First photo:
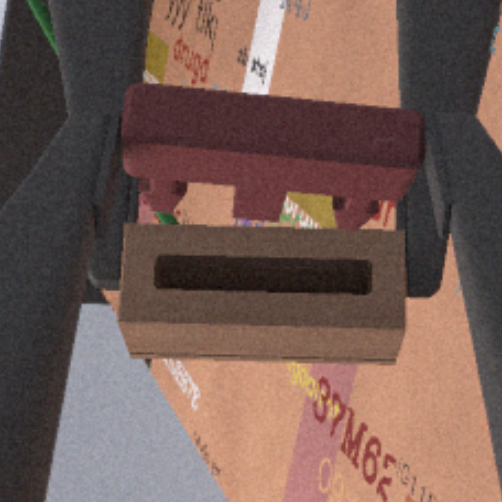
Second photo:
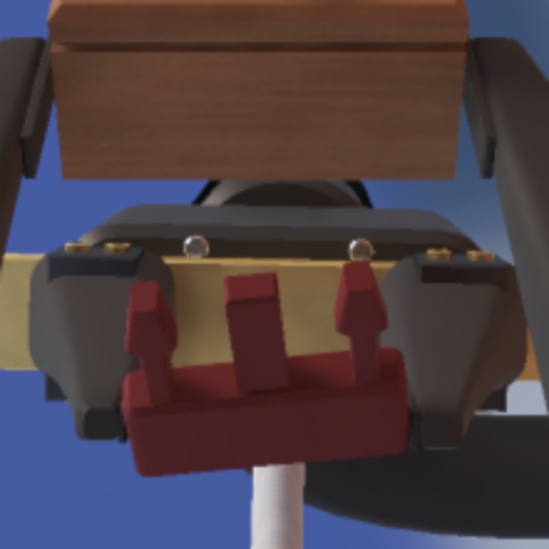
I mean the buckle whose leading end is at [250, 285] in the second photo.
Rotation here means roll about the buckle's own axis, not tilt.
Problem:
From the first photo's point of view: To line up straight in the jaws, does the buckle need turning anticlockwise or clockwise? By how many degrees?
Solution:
Anticlockwise, 4 degrees

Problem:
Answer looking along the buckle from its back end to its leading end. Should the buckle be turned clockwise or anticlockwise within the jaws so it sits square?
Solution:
Anticlockwise
